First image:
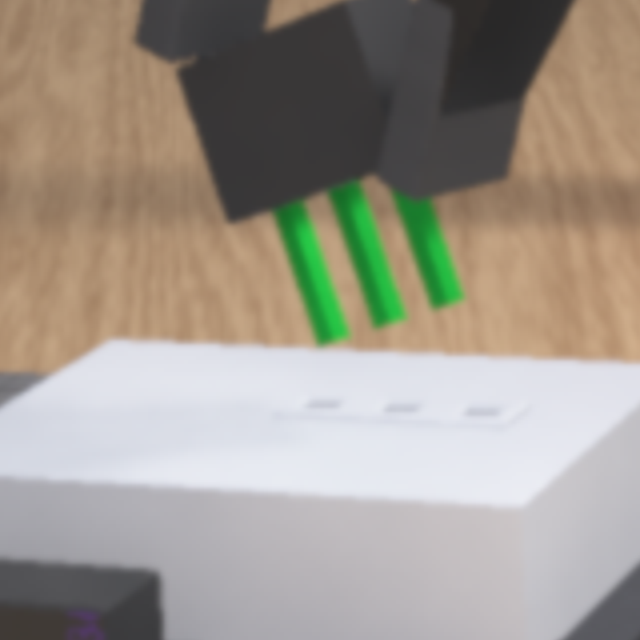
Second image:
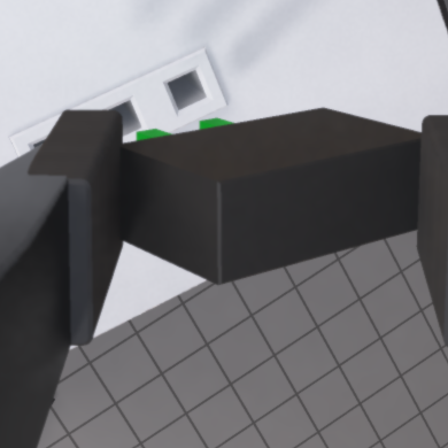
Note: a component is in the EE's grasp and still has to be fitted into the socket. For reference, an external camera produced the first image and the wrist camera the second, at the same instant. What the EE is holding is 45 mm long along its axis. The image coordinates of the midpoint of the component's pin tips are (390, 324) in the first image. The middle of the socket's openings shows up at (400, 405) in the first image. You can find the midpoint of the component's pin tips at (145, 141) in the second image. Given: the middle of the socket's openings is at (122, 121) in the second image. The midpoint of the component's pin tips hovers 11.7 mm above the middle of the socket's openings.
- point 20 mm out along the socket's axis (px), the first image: (393, 269)
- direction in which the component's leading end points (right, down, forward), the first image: [0.32, 0.95, -0.04]
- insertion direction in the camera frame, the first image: [0.06, 0.98, 0.20]
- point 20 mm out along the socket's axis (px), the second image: (148, 153)
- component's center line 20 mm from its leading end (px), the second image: (220, 166)
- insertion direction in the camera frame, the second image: [-0.34, -0.17, 0.93]
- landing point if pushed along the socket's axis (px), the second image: (130, 123)
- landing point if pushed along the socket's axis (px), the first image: (394, 403)
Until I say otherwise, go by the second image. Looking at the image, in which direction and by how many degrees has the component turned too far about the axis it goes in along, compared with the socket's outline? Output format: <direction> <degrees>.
clockwise 22
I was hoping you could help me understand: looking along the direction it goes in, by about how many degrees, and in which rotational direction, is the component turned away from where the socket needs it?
22° clockwise
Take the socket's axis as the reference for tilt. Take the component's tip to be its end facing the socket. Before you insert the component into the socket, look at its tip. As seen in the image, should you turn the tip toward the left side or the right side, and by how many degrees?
The right side, 21 degrees
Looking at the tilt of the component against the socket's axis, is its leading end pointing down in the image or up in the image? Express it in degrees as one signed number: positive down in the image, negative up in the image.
1
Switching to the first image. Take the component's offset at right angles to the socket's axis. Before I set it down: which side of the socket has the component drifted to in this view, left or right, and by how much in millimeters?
Left, 1 millimeter
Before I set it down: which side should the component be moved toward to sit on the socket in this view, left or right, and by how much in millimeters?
Right, 1 millimeter
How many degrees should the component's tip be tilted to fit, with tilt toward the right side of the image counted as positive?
-16°
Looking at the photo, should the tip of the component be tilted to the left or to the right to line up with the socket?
To the left.
